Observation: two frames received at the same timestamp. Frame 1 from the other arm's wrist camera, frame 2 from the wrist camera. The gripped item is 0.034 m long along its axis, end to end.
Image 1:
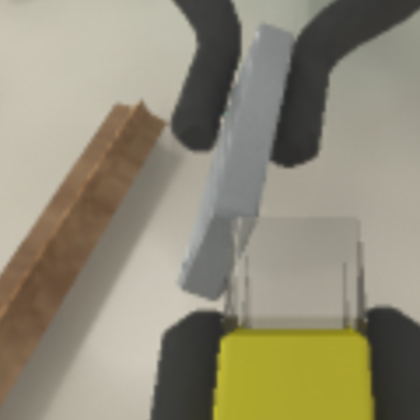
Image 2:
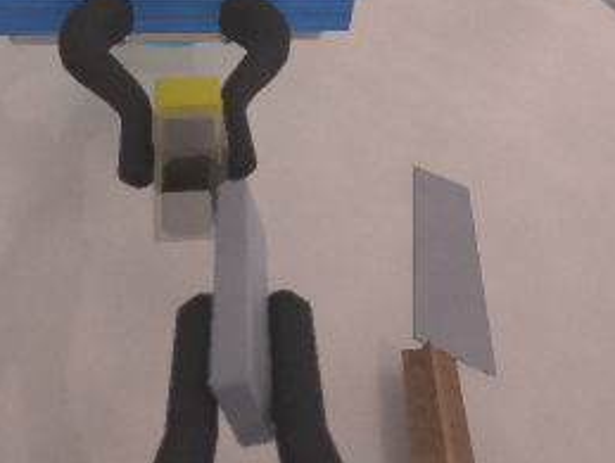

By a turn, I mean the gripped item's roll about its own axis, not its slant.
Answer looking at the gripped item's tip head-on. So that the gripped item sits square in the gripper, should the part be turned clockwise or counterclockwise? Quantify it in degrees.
Counterclockwise, 13°
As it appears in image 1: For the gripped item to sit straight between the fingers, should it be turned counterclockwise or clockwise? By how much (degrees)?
Counterclockwise, 13°
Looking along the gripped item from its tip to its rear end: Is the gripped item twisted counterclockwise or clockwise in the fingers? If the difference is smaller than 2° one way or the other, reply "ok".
Clockwise
